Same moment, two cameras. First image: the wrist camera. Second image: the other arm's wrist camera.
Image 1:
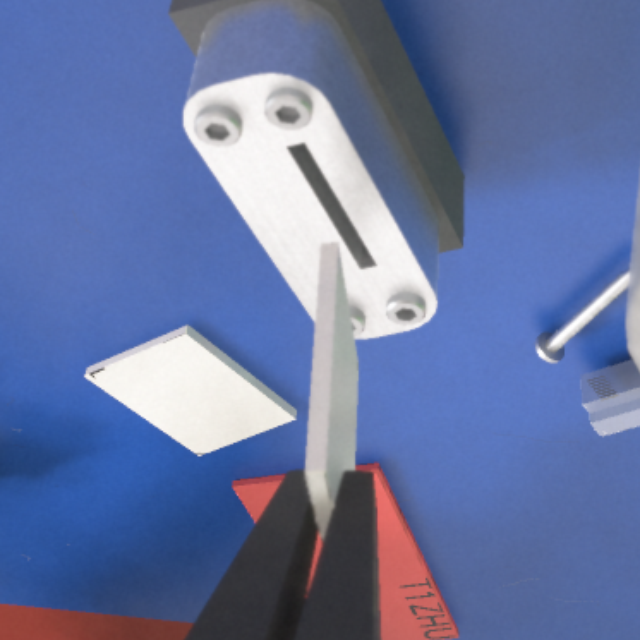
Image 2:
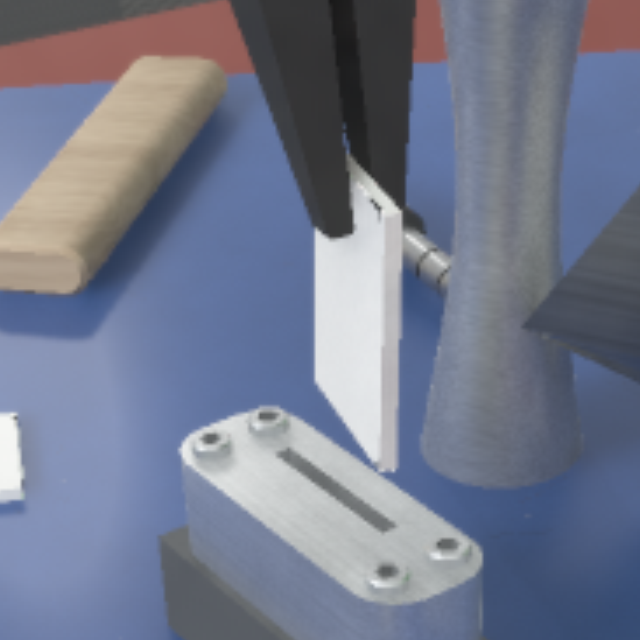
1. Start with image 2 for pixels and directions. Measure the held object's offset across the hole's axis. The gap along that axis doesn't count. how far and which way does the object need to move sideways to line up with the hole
2.8 mm left

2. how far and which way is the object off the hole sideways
2.8 mm right

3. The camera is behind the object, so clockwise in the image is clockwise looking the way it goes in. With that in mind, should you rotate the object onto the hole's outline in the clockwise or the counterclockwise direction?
Rotate it in the counterclockwise direction.

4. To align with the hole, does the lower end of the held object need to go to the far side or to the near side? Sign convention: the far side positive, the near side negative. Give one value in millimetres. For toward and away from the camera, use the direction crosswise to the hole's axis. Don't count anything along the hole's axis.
4.5

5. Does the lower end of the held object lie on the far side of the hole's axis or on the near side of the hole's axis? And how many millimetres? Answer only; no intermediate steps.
4.5 mm to the near side

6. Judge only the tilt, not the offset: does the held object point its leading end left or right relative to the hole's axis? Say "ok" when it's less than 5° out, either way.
ok

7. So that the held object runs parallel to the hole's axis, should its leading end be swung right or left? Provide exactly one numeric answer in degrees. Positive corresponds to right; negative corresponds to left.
2

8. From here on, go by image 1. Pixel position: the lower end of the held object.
[340, 305]

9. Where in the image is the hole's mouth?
[334, 209]

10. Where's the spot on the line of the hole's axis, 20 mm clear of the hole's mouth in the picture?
[320, 331]

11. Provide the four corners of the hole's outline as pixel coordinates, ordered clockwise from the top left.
[285, 146], [304, 142], [377, 266], [360, 269]

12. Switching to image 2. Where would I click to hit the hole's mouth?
[334, 488]

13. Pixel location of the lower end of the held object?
[354, 424]

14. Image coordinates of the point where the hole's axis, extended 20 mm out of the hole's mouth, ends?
[329, 348]

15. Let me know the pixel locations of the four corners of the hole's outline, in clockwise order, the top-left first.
[273, 453], [289, 447], [398, 526], [382, 533]

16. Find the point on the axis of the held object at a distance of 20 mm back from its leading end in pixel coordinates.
[355, 271]

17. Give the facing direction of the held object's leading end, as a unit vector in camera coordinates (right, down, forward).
[0.03, 0.76, 0.65]

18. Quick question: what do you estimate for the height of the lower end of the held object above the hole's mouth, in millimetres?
11.9

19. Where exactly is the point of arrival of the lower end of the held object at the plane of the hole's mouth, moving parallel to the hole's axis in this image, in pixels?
[356, 506]

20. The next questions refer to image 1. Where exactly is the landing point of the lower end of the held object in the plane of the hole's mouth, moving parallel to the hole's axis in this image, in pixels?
[347, 235]

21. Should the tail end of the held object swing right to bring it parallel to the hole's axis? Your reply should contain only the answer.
No
